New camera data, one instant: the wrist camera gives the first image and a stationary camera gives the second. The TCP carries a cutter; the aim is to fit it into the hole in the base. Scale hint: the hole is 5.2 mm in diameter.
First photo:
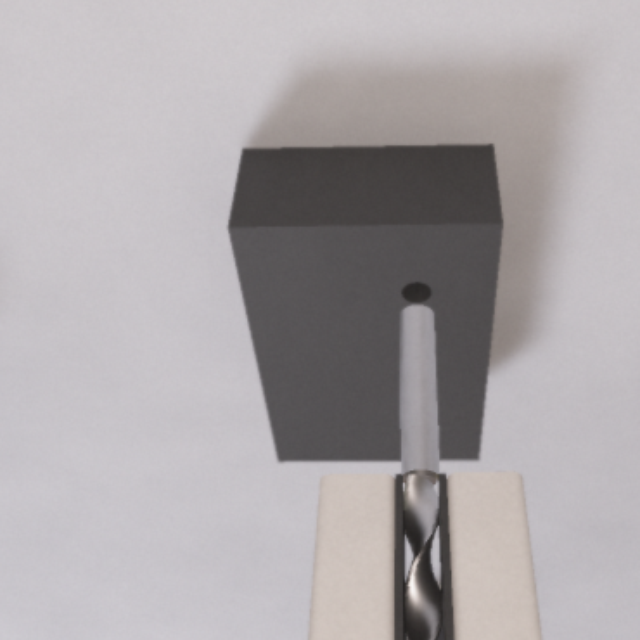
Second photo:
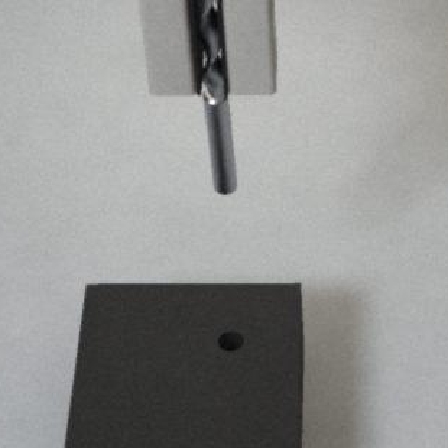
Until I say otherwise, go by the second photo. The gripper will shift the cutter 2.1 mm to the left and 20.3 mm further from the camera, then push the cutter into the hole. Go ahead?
No. That move goes the wrong way. Tilt the cutter's back end 4.1 degrees further from the camera, pivoting on its leading end. Shift the cutter 2.1 mm to the left and 20.3 mm nearer to the camera. Then push it straight in.
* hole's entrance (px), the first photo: [416, 292]
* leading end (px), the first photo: [416, 312]
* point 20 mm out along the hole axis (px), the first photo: [418, 385]
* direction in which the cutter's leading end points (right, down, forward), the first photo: [0.01, -0.79, 0.61]
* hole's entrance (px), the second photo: [230, 341]
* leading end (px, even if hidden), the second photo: [225, 187]
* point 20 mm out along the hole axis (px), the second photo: [223, 272]
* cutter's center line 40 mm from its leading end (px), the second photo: [209, 35]
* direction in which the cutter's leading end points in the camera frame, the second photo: [-0.03, 0.56, 0.83]
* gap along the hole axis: 22.7 mm
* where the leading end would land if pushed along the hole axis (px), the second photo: [233, 267]
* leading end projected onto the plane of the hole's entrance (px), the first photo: [414, 203]

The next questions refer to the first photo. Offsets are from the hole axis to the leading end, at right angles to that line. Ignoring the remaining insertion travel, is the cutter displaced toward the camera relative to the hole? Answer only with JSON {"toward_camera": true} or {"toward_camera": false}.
{"toward_camera": true}

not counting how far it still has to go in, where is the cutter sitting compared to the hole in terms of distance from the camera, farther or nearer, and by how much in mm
nearer, 20.4 mm
